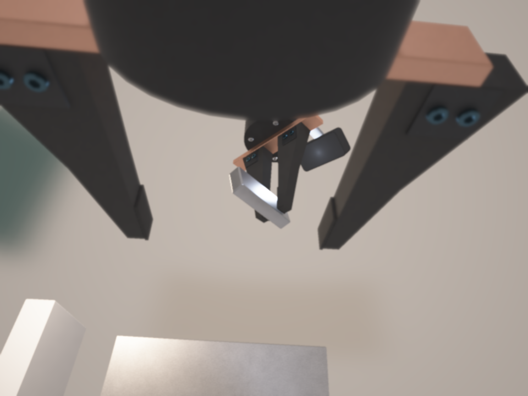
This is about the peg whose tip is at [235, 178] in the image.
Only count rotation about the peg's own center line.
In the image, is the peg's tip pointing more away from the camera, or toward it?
toward
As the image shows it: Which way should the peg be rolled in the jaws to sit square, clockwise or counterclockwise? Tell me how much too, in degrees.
clockwise, 17°
